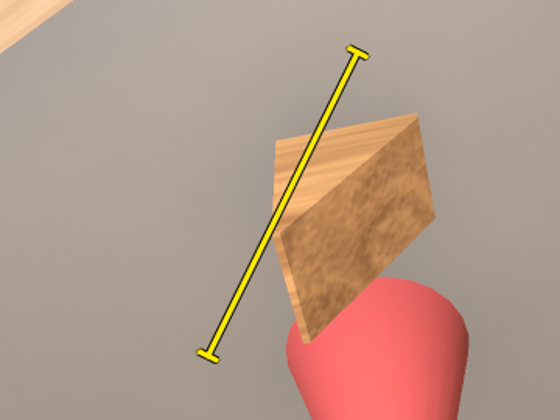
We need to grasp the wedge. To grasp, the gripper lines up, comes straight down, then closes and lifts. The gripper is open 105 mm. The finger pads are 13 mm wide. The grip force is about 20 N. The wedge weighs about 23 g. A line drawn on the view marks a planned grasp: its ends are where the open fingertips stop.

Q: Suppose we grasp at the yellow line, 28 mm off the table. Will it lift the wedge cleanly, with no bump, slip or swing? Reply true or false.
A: false
